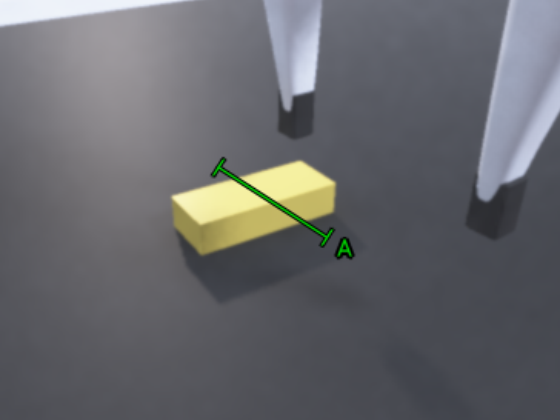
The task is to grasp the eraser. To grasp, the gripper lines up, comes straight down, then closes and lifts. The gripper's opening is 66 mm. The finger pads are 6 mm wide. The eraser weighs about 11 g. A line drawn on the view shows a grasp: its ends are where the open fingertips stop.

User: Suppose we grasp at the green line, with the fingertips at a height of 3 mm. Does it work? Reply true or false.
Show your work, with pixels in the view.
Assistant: Open fingertips: [218, 167] and [327, 237]
Way in: clear.
The fingers overlap it by 9 mm from their tips.
Width at the pads: 20 mm
Once gripped, the pads press on it head-on.
Weight: about 11 g
Center of mass: [255, 204], 9 mm horizontally from the middle of where it's gripped
The pads can hold that.
Answer: true
